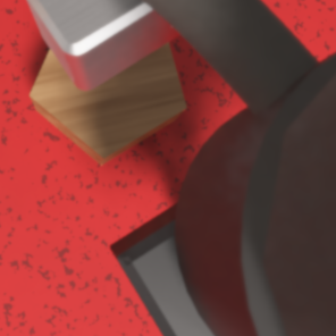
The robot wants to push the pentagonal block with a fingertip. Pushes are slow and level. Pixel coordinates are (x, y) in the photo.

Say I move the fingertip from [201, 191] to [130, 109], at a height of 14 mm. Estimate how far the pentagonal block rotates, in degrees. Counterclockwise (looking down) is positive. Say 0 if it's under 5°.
0
